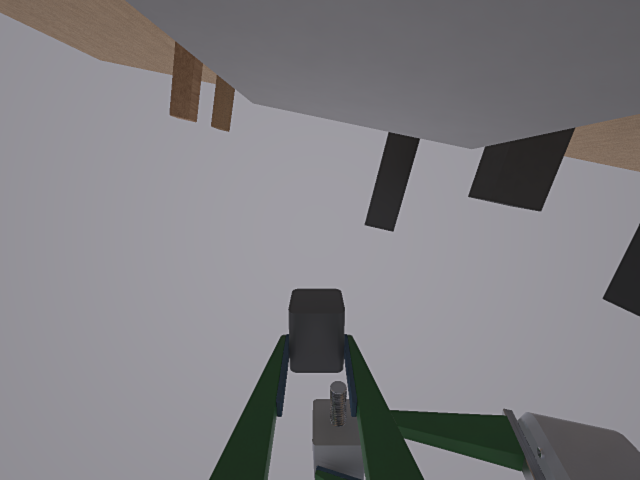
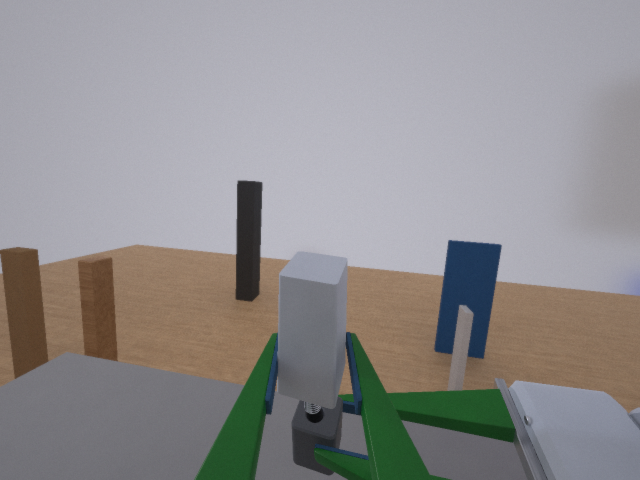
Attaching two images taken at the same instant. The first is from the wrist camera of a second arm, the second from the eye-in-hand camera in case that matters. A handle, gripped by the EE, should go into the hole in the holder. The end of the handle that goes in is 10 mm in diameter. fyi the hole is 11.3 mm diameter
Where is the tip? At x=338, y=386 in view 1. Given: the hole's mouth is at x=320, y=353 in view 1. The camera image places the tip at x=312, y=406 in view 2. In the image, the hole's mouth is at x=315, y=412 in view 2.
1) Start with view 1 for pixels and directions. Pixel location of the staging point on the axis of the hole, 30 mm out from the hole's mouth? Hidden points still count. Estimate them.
x=320, y=398
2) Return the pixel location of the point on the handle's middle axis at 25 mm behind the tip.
x=337, y=422
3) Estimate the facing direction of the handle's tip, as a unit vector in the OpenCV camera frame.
[0.00, -0.98, -0.20]
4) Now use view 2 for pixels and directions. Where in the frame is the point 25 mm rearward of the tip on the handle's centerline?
x=313, y=373
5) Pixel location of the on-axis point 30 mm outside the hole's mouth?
x=315, y=377
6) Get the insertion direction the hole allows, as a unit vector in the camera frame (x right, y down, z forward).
[-0.01, 0.94, 0.34]
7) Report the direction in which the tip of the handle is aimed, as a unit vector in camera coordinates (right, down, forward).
[-0.02, 0.94, 0.35]
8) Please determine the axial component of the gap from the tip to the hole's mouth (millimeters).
21
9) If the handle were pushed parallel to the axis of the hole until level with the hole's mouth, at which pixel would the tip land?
x=312, y=430
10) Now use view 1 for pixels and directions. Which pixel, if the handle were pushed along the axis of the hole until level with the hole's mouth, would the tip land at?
x=339, y=355
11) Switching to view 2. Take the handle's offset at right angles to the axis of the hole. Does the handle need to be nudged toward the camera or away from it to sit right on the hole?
Away from it
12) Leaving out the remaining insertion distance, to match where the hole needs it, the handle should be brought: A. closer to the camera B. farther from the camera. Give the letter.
B
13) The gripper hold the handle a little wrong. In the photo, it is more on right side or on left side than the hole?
Left side
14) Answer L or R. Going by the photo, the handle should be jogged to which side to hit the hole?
R
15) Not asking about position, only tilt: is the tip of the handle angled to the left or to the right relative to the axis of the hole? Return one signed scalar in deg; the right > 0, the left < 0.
-1
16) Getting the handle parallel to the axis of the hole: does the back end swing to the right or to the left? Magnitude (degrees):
1° left
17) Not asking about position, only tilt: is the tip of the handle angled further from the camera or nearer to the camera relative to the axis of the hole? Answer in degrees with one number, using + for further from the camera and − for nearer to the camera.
0
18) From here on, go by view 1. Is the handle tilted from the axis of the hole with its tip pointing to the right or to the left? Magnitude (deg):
0°
